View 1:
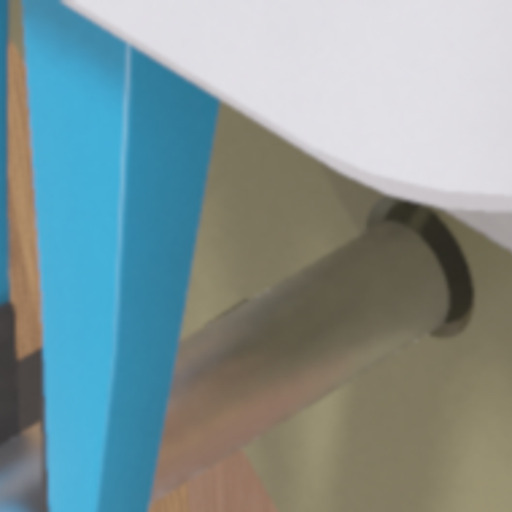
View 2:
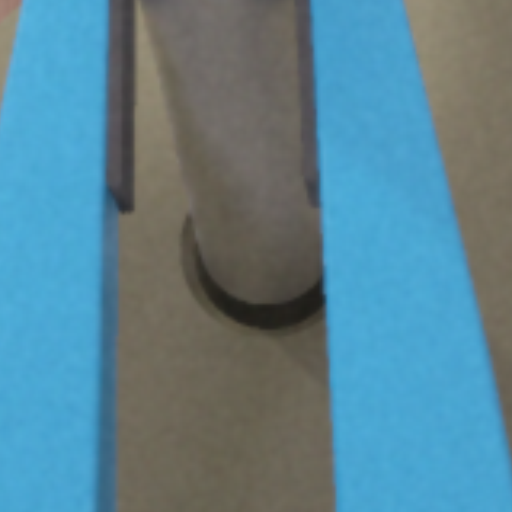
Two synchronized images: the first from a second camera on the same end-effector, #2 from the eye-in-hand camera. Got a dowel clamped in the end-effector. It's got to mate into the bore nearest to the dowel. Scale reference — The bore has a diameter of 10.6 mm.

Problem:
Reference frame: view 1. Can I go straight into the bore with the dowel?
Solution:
Yes. It's lined up and straight, so push it straight in.
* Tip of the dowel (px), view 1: (407, 276)
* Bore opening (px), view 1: (418, 267)
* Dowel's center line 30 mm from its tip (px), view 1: (110, 455)
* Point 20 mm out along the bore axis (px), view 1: (226, 383)
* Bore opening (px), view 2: (267, 246)
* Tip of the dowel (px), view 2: (265, 235)
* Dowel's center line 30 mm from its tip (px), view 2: (224, 15)
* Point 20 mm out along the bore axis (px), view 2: (240, 110)
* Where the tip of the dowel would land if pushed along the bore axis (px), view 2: (267, 243)
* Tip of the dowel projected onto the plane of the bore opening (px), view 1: (418, 269)
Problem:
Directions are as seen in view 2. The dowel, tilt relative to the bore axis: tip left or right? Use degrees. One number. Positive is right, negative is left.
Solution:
0
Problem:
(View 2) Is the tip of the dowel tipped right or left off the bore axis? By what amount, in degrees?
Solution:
0 deg
